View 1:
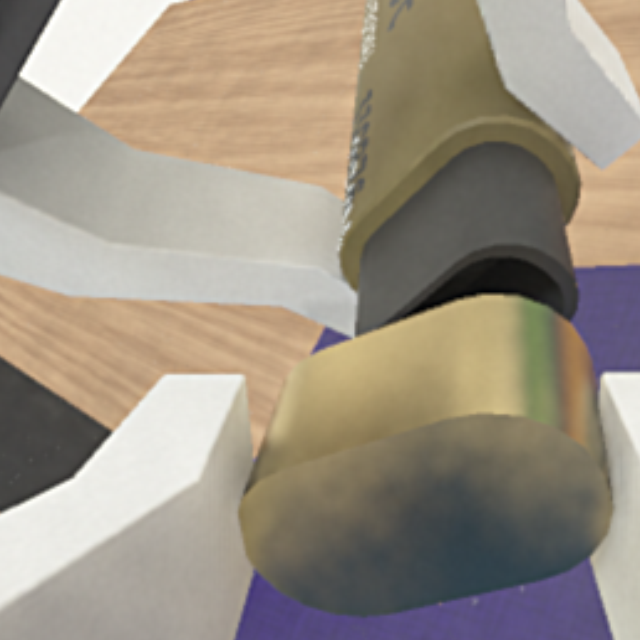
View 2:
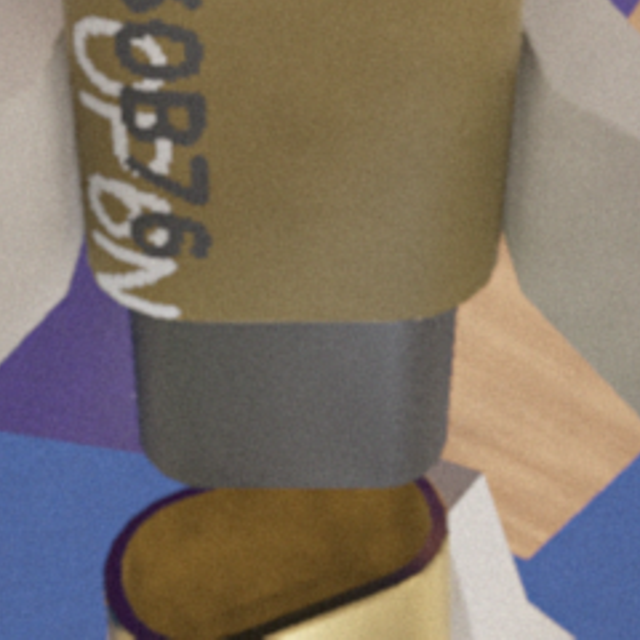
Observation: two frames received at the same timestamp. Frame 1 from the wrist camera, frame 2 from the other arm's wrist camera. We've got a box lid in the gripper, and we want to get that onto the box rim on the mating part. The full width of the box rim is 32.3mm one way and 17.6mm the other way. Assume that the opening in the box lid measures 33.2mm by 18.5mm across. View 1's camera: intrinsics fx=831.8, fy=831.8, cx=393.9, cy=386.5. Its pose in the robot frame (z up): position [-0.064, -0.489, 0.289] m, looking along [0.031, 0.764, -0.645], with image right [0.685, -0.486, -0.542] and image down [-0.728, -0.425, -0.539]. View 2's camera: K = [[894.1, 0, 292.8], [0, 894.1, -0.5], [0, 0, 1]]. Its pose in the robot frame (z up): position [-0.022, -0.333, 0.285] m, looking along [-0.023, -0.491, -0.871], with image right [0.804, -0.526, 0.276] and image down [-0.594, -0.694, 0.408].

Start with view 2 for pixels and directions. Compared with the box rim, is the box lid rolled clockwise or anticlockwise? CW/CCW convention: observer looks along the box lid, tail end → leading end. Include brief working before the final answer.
Across its leading end, its midline runs from [104, 596] to [432, 480]
Matched to the box rim, that would run from [105, 541] to [454, 527]
So it's rolled about 22° clockwise
Answer: clockwise
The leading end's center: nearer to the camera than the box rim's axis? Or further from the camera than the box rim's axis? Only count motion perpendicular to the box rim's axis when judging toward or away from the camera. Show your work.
View 2: leading end at [279, 534], box rim at [293, 416]
View 1: leading end at [431, 401], box rim at [460, 337]
Let g be the gap along the axis, d the offset away from view 2's camera, and s the offset to the right in view 2
s ≈ -1.5 mm
In view 2 it looks 11.5 mm out along the axis: 0.69 g - 0.72 d - 0.01 s = 11.5
In view 1 it looks 7.1 mm out along the axis: 0.68 g + 0.54 d - 0.5 s = 7.1
Solving: g = 12.5 mm, d = -4.0 mm
Answer: nearer
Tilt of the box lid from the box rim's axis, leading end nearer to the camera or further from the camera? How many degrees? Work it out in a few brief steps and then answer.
Leading end at [279, 534]
10 mm back along its center line: [284, 613]
If it were straight, that would be at [280, 599]
The difference has a component of 15.1 px nearer to the camera
At about 9.04 px/mm, that's 15.1 / 9.04 = 1.7 mm
Its tail end leans asin(1.7 / 10) = 10° that way, so its leading end points further from the camera
Answer: 10° further
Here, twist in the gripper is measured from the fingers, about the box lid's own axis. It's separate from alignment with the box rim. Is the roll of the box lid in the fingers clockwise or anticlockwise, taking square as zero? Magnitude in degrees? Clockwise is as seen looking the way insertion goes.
25° anticlockwise
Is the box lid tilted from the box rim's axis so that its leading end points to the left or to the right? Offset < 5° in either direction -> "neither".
neither
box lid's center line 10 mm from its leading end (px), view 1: [424, 460]
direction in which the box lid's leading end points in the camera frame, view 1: [0.11, -0.61, 0.79]
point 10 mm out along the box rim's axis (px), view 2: [293, 485]
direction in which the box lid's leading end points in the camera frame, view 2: [-0.05, -0.98, -0.20]
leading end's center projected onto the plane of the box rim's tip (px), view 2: [279, 447]
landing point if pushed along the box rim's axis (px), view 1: [430, 328]
